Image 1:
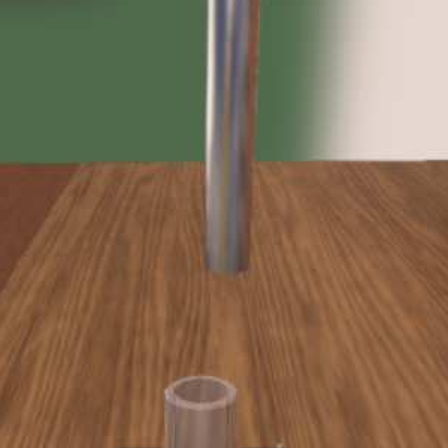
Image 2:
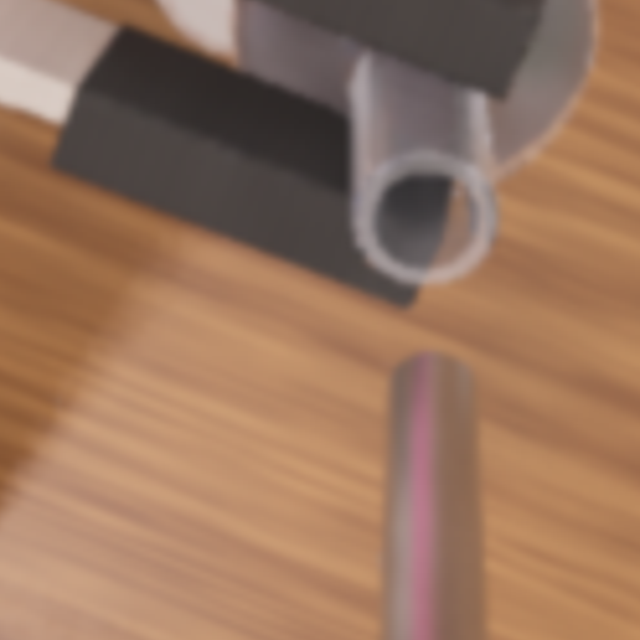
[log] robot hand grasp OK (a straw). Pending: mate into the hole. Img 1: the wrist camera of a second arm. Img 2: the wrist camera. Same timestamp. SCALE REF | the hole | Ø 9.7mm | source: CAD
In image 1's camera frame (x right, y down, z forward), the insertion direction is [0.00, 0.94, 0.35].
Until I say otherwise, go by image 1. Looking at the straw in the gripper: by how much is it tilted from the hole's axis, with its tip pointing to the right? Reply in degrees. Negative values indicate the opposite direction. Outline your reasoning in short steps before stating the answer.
Tip at [227, 267]
30 mm back along its center line: [232, 72]
If it were straight, that would be at [230, 72]
The difference has a component of 1.9 px to the right
At about 6.72 px/mm, that's 1.9 / 6.72 = 0.3 mm
Its tail end leans asin(0.3 / 30) = 1° that way, so its tip points to the left
Answer: -1

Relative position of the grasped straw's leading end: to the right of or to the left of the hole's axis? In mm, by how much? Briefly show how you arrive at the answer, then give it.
Tip at [227, 267], hole at [201, 390]
Gap along the axis ≈ 22.0 mm
Pushed straight in, it lands at [225, 386]
Its miss has a component of 23.8 px to the right
Scale that way ≈ 5.62 px/mm
Offset = 23.8 / 5.62 = 4.2 mm
Answer: Right, 4.2 mm

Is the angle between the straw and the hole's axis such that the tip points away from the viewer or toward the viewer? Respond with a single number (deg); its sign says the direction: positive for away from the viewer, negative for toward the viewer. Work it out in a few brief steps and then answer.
If it were straight, the straw would be seen about 75° from end-on
It's seen about 74° from end-on
Its tail end leans 75 - 74 = 1° toward the viewer, so its tip points away from the viewer
Answer: 1

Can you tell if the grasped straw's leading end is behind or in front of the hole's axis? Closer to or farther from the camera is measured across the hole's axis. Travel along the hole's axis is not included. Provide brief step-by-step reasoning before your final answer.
Image 1: tip at [227, 267], hole at [201, 390]
Image 2: tip at [431, 391], hole at [426, 221]
Let g be the gap along the axis, d the offset away from image 1's camera, and s the offset to the right in image 1
s ≈ 4.2 mm
In image 1 it looks 20.4 mm out along the axis: 0.9 g + 0.44 d - 0.01 s = 20.4
In image 2 it looks -0.4 mm across the axis (right is positive): 0.9 d - 0.44 s = -0.4
Solving: g = 21.9 mm, d = 1.6 mm
Answer: Behind
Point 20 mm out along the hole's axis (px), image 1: [201, 281]
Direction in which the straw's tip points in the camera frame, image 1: [-0.01, 0.93, 0.37]
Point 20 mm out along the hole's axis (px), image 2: [432, 330]
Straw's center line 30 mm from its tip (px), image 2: [433, 614]
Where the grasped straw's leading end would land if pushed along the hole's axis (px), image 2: [424, 267]

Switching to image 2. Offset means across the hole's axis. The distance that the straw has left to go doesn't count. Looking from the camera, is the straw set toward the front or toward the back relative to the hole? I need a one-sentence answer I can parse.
It is set toward the back.
